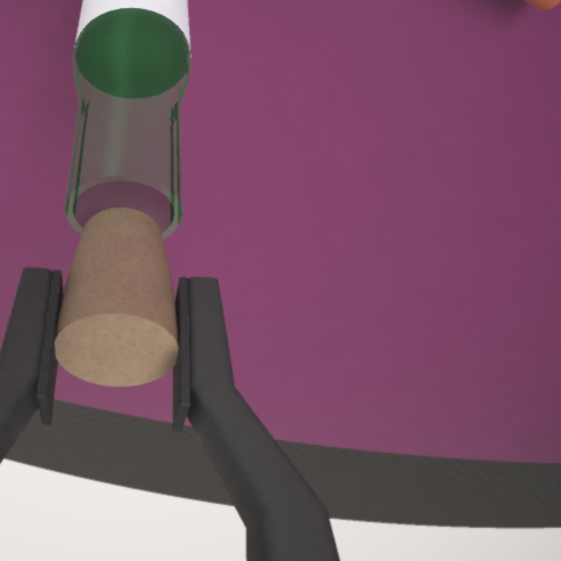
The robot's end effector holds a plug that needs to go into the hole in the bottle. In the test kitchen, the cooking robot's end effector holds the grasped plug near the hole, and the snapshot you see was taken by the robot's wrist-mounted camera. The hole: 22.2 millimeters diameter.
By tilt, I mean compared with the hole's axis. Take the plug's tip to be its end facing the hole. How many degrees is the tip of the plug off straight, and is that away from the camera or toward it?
11°, away from the camera
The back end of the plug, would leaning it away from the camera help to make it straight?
Yes
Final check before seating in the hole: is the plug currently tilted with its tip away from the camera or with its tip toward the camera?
It is tilted with its tip 11° away from the camera.
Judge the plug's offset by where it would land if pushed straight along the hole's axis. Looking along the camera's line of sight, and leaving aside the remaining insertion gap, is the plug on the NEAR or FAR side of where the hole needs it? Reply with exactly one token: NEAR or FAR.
FAR
